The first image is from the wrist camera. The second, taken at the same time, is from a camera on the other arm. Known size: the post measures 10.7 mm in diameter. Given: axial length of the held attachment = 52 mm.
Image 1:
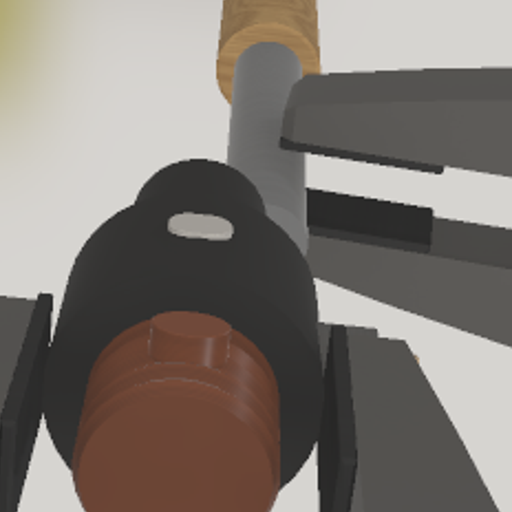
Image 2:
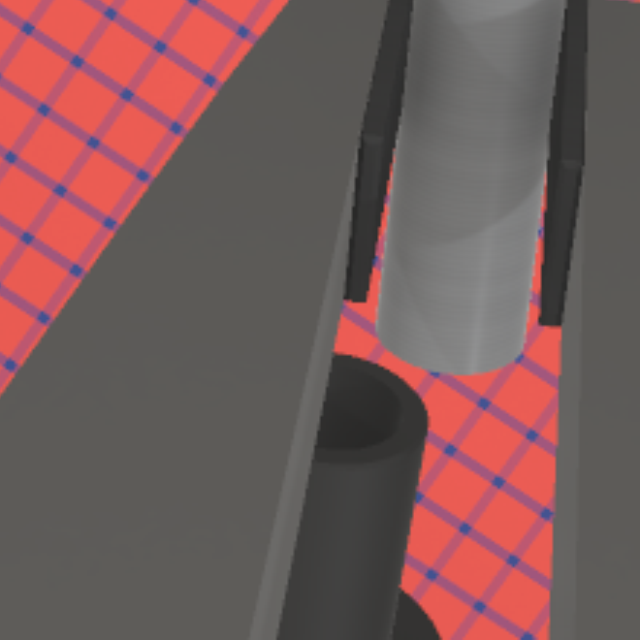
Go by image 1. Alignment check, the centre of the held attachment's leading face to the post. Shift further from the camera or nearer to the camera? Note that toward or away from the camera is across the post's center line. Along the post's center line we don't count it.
further

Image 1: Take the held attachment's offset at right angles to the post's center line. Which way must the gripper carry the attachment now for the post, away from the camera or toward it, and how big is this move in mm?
Away from the camera, 8.7 mm.

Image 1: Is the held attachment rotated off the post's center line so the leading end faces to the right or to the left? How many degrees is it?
left, 1°

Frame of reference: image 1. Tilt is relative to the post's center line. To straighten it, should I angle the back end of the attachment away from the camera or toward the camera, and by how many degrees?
Away from the camera, 3 degrees
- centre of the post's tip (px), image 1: (263, 243)
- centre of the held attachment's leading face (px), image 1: (199, 220)
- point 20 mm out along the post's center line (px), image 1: (261, 329)
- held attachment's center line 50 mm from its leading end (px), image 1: (176, 470)
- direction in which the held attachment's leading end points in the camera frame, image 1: [0.04, -0.33, 0.94]
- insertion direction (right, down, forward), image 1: [0.05, -0.37, 0.93]
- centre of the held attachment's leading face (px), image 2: (330, 405)
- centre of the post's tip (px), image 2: (450, 332)
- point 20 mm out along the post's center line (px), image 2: (420, 581)
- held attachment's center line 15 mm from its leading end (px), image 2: (301, 579)
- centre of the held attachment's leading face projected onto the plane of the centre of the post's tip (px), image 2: (346, 260)
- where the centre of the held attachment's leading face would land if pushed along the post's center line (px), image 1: (204, 174)

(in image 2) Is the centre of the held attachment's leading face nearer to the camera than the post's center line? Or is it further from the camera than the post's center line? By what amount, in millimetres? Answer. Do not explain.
further, 8.4 mm

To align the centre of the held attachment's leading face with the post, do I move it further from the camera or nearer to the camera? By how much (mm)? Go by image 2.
nearer, 8.4 mm
